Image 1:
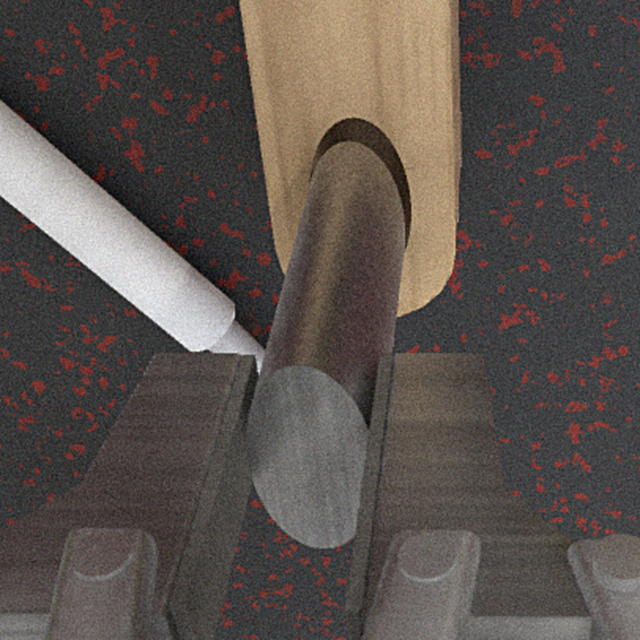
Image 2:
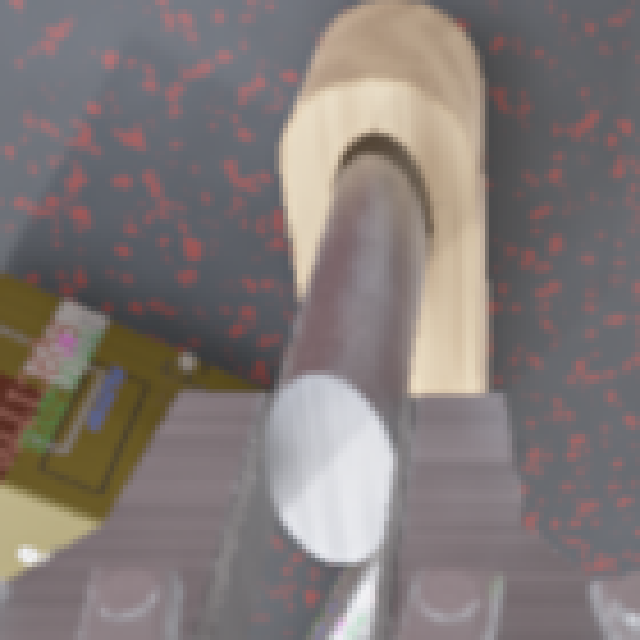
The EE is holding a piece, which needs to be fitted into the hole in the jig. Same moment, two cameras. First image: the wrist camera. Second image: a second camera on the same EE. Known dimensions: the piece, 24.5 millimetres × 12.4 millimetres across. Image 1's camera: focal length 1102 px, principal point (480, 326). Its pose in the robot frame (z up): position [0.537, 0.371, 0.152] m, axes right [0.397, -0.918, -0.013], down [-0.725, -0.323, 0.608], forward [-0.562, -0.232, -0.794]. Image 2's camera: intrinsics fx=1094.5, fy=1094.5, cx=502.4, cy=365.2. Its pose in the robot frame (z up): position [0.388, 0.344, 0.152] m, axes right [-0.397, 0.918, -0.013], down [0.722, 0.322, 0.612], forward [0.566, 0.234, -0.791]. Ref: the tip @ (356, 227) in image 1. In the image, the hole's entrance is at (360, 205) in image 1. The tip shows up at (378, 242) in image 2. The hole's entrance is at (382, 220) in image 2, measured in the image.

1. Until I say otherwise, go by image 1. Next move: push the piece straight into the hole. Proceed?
Yes. It's lined up and straight, so push it straight in.
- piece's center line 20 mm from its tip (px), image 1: (338, 322)
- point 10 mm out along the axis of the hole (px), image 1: (352, 247)
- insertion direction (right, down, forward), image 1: [0.01, -0.61, 0.79]
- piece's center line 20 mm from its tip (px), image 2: (359, 336)
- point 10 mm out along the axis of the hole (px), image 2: (374, 262)
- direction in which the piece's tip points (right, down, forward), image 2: [0.01, -0.61, 0.79]
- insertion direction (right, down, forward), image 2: [0.01, -0.61, 0.79]
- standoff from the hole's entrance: 5.4 mm
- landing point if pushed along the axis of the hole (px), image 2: (382, 220)
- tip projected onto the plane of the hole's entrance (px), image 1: (360, 205)
